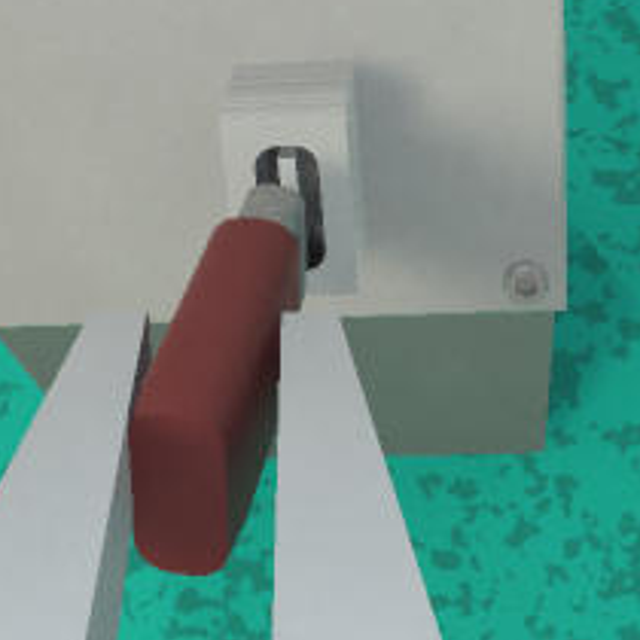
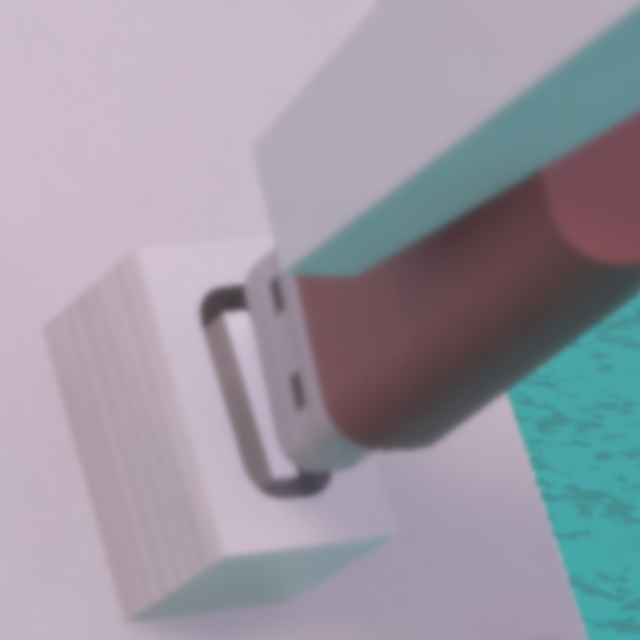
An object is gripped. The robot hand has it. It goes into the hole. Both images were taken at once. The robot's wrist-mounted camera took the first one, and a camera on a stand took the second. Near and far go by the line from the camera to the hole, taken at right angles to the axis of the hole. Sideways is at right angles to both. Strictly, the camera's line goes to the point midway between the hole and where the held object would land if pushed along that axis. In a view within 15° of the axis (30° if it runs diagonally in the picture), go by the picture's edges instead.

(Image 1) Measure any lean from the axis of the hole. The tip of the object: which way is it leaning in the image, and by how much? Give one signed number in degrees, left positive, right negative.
-6°

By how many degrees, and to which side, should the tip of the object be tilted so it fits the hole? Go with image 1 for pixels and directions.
6° to the left

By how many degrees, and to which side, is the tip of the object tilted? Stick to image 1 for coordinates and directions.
6° to the right

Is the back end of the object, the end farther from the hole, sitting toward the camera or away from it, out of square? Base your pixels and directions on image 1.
Away from it

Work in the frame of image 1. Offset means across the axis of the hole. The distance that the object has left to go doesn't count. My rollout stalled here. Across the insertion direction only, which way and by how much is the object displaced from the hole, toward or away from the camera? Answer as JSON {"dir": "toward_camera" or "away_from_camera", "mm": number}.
{"dir": "away_from_camera", "mm": 1}

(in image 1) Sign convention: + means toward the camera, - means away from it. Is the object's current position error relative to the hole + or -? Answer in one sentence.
The error is -.

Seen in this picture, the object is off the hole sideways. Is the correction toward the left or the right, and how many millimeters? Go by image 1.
Toward the right, 1 mm

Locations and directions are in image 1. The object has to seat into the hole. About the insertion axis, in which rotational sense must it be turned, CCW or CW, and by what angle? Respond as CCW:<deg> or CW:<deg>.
CCW:5
